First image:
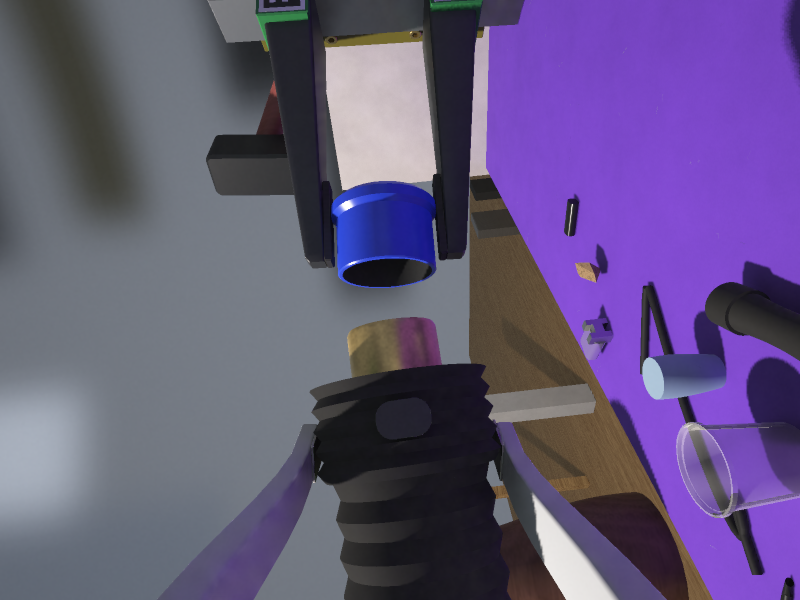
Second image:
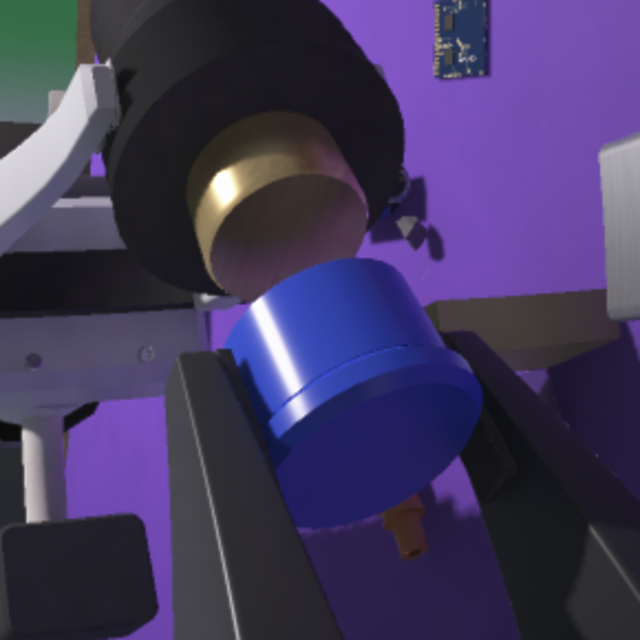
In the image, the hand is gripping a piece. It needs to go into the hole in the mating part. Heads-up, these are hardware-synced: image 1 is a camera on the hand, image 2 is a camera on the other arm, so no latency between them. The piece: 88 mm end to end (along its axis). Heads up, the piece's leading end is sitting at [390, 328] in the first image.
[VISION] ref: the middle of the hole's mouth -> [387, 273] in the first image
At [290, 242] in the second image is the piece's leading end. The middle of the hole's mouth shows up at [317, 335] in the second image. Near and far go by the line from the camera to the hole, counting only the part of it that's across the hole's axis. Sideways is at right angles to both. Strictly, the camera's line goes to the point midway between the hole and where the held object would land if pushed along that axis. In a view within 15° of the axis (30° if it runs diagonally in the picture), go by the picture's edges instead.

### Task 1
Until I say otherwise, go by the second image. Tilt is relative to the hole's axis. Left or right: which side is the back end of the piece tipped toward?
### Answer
Right
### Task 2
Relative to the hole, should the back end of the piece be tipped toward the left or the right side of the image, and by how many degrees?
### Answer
Toward the left side, 3.6 degrees
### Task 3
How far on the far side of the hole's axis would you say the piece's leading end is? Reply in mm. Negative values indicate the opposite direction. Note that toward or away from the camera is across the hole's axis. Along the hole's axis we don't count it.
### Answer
-3.5
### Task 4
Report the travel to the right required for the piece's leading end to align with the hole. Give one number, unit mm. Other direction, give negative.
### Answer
-2.6
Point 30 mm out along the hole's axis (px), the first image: [393, 368]
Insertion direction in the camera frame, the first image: [-0.07, -0.96, 0.26]
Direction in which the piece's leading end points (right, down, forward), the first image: [-0.14, -0.96, 0.25]
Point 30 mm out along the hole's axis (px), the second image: [257, 213]
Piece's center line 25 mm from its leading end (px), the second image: [252, 153]
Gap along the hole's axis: 16.8 mm
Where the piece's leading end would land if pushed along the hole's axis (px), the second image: [326, 314]
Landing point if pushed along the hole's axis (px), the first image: [387, 278]
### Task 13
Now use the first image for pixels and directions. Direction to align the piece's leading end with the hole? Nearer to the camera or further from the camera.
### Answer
Nearer
